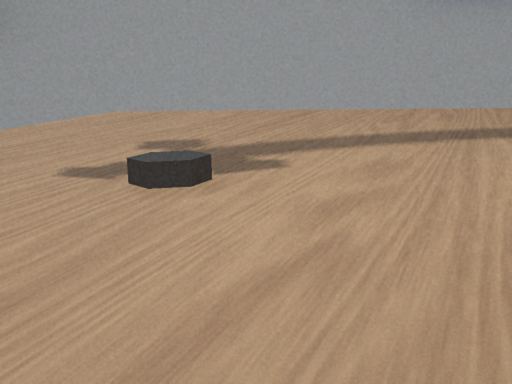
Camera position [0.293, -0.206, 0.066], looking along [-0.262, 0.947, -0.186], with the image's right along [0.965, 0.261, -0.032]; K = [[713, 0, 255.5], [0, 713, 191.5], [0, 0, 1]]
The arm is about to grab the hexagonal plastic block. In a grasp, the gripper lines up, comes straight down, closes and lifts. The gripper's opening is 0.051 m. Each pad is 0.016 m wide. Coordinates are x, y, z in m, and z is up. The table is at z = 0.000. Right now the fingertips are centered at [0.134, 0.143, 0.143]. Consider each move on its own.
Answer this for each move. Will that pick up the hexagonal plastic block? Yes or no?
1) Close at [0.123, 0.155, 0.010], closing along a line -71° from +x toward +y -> No
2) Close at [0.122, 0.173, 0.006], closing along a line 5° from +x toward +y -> No
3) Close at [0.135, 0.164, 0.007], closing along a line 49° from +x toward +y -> Yes
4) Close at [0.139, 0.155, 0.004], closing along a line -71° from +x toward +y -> Yes
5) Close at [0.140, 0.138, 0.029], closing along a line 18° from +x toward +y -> No
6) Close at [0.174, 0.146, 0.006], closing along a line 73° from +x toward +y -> No
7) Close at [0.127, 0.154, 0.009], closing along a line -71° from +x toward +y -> Yes
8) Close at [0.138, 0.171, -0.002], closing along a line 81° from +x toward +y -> No
